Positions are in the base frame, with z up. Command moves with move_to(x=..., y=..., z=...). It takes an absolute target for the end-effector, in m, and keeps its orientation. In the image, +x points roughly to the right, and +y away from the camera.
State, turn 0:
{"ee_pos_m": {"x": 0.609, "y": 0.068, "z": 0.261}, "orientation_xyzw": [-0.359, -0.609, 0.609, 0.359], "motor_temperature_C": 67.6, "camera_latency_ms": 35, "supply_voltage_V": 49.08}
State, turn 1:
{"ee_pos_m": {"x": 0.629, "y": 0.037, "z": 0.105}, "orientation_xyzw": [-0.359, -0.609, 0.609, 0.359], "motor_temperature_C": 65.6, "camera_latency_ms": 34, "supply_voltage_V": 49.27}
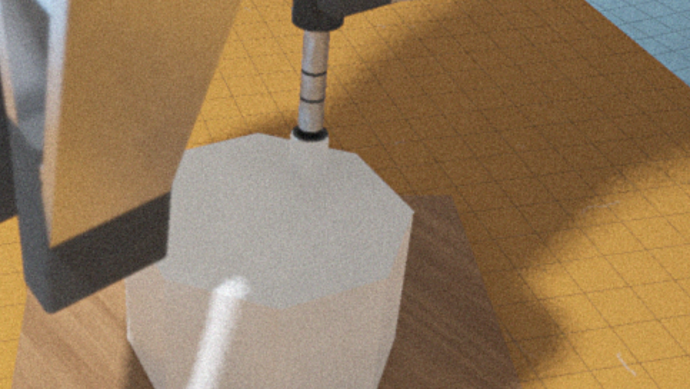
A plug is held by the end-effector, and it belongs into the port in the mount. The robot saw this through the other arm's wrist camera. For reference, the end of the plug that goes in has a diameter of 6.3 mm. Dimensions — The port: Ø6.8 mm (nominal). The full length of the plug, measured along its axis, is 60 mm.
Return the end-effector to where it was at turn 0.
move_to(x=0.609, y=0.068, z=0.261)
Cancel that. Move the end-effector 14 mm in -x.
move_to(x=0.615, y=0.037, z=0.105)
